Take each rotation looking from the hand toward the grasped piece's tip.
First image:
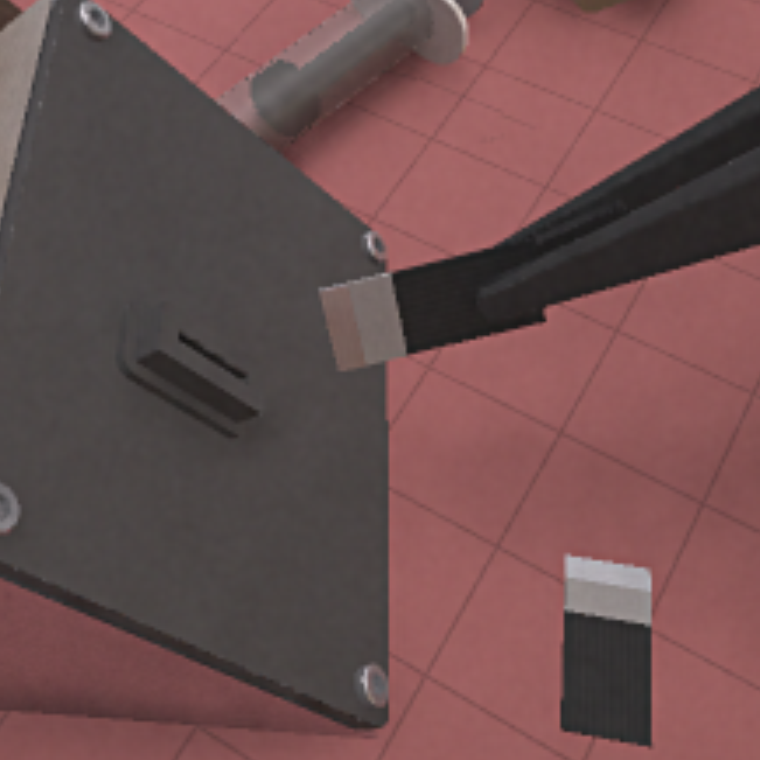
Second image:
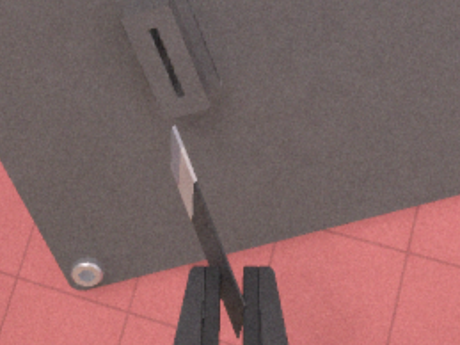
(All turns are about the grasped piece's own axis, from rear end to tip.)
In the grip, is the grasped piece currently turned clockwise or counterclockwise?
clockwise
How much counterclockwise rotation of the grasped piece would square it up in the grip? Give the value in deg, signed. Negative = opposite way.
4
